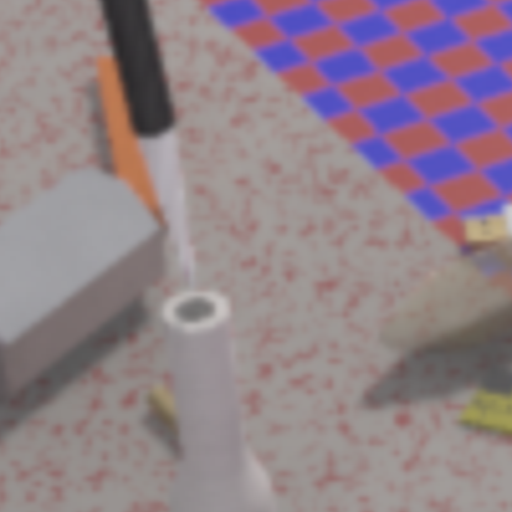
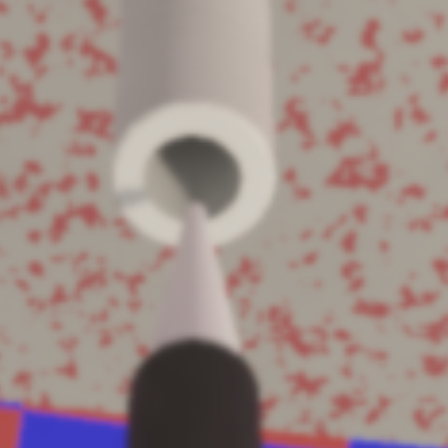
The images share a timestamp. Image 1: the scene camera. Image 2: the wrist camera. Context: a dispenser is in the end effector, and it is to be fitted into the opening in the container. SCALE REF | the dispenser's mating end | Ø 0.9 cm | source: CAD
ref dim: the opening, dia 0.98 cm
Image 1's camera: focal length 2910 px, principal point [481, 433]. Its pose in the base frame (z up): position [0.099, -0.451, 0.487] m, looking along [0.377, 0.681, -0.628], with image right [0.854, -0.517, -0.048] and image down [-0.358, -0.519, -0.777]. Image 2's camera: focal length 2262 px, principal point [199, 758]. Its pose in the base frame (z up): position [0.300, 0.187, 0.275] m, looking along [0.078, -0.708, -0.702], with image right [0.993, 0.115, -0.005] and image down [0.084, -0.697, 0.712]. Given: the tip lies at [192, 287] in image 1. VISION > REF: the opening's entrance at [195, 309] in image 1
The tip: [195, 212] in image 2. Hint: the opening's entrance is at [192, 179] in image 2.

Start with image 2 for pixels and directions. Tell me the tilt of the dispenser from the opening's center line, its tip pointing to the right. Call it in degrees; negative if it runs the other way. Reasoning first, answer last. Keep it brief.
Tip at [195, 212]
30 mm back along its center line: [194, 339]
If it were straight, that would be at [192, 400]
The difference has a component of 0.9 px to the right
At about 11.67 px/mm, that's 0.9 / 11.67 = 0.1 mm
Its tail end leans asin(0.1 / 30) = 0° that way
So: 0

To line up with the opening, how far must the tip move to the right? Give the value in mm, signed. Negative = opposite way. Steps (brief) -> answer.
Tip at [195, 212], opening at [192, 179]
Gap along the axis ≈ 6.3 mm
Pushed straight in, it lands at [195, 177]
Its miss has a component of 3.0 px to the right
Scale that way ≈ 10.22 px/mm
Offset = 3.0 / 10.22 = 0.3 mm
So: -0.3

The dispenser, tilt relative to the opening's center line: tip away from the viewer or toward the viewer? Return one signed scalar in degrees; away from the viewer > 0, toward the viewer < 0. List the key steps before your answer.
Tip at [195, 212]
30 mm back along its center line: [194, 339]
If it were straight, that would be at [192, 400]
The difference has a component of 57.1 px toward the viewer
At about 9.62 px/mm, that's 57.1 / 9.62 = 5.9 mm
Its tail end leans asin(5.9 / 30) = 11° that way, so its tip points away from the viewer
So: 11
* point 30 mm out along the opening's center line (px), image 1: [181, 205]
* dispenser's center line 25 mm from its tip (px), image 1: [169, 192]
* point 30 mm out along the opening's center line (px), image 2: [189, 359]
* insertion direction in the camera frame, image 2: [0.01, -0.71, 0.70]
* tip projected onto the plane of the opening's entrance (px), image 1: [195, 308]
